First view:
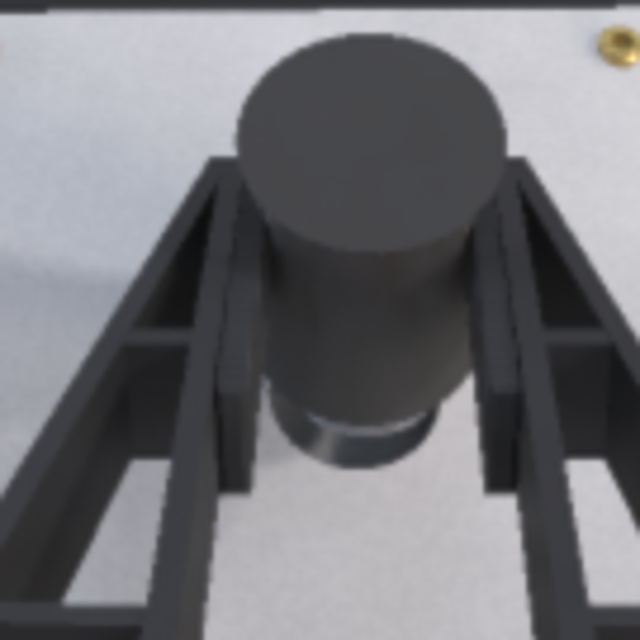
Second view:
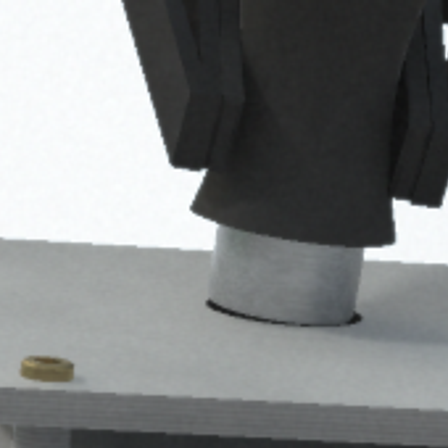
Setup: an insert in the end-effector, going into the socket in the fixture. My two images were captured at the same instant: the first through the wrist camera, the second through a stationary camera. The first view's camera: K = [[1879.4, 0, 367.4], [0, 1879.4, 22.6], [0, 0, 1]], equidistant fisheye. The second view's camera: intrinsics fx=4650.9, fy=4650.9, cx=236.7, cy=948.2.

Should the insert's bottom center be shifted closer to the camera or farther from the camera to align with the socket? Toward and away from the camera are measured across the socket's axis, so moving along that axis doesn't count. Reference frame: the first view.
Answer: Closer
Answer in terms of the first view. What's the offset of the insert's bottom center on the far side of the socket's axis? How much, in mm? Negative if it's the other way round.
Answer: 2.2
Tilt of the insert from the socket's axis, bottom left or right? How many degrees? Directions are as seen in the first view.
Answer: Right, 4°
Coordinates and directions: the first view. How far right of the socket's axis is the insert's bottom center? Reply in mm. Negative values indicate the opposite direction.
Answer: 0.5
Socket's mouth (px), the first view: (355, 392)
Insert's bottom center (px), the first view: (364, 369)
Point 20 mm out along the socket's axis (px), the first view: (373, 272)
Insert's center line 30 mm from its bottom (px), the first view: (370, 173)
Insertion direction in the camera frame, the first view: [-0.08, 0.63, 0.77]
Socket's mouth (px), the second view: (284, 310)
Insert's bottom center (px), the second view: (279, 308)
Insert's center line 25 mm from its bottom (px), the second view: (322, 45)
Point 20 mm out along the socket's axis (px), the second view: (305, 100)
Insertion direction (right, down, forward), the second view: [-0.10, 0.95, 0.31]
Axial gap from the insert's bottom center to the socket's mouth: 0.5 mm
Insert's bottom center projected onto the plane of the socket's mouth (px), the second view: (279, 314)
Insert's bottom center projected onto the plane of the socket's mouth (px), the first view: (364, 372)
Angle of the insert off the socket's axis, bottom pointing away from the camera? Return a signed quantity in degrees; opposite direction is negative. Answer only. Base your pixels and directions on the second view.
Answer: 0
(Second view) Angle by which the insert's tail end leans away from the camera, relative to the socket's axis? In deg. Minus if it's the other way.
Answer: 0
